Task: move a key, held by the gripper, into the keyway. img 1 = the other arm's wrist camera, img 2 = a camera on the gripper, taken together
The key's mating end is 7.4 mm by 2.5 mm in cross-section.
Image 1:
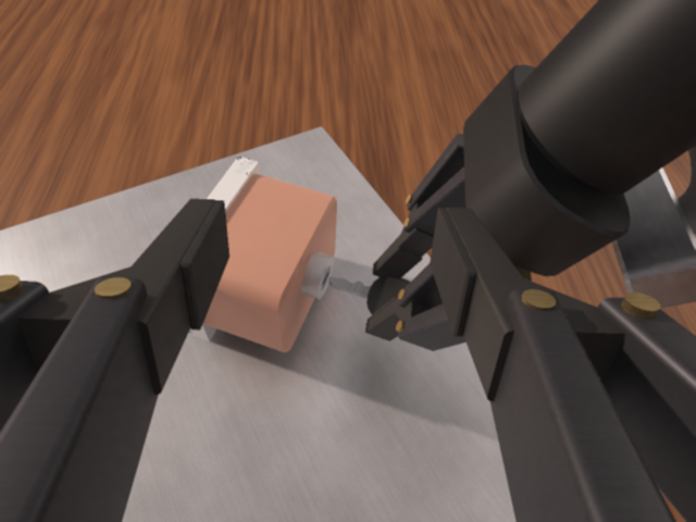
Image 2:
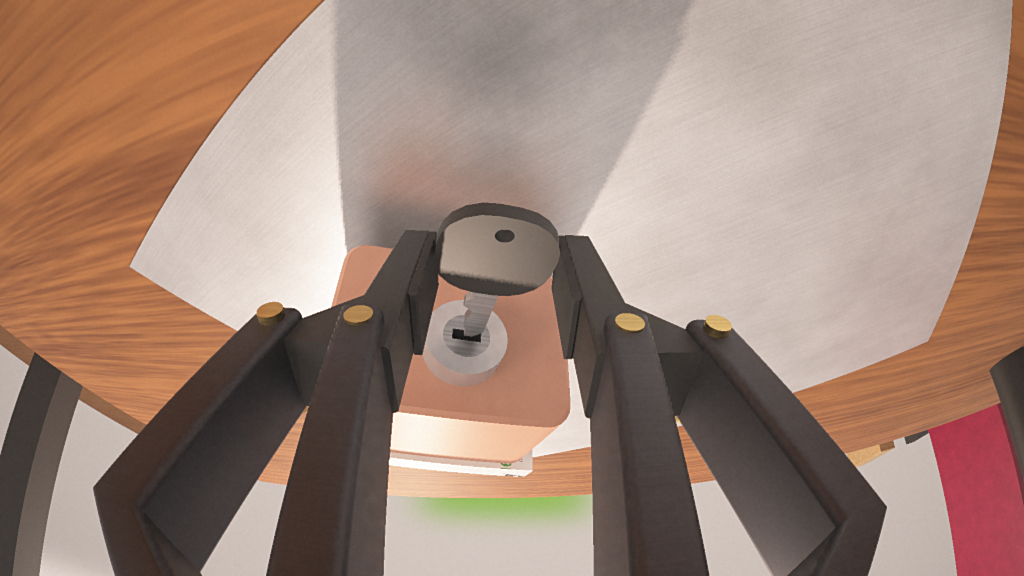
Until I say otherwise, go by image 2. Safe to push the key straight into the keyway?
Yes. It's lined up and straight, so push it straight in.
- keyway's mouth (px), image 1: x=325, y=277
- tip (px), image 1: x=329, y=279
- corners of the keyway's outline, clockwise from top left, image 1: x=328, y=270, x=328, y=273, x=322, y=285, x=323, y=282
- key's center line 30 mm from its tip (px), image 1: x=384, y=296
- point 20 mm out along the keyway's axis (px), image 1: x=362, y=289
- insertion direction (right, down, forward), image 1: [-0.94, -0.30, 0.16]
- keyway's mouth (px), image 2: x=466, y=335
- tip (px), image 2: x=468, y=332
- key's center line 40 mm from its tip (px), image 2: x=502, y=237
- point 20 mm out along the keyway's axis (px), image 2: x=481, y=296
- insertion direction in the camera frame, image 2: [-0.26, 0.56, 0.78]
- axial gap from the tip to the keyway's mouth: 0.20 cm
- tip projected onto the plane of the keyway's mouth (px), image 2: x=466, y=335
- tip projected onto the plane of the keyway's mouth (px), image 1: x=325, y=278
